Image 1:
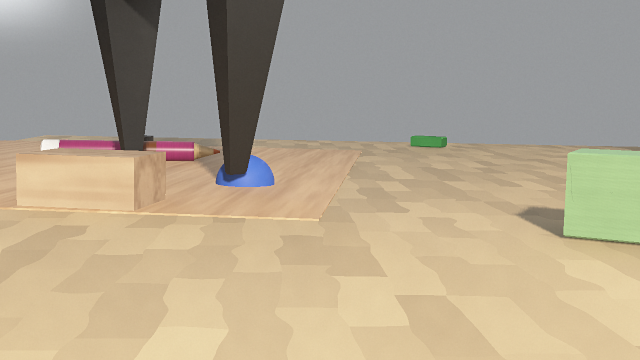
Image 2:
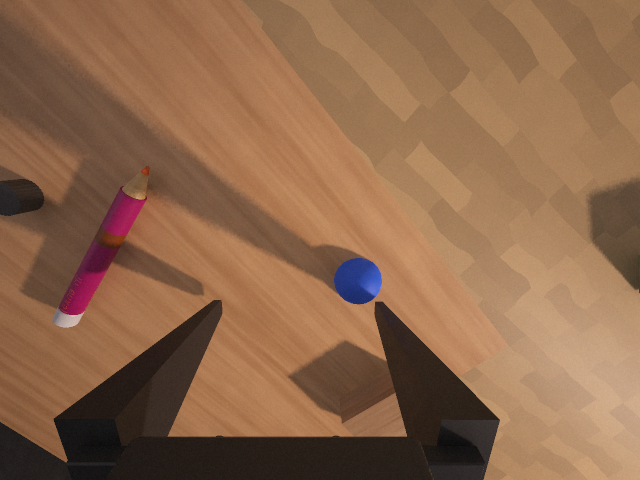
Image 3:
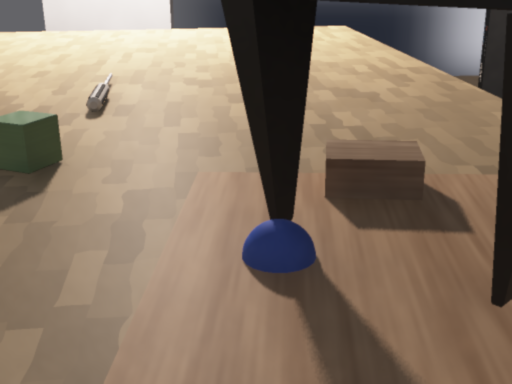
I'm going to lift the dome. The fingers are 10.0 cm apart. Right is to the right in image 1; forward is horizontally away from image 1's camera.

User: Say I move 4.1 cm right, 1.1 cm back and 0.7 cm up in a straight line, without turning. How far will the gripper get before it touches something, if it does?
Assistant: All the way
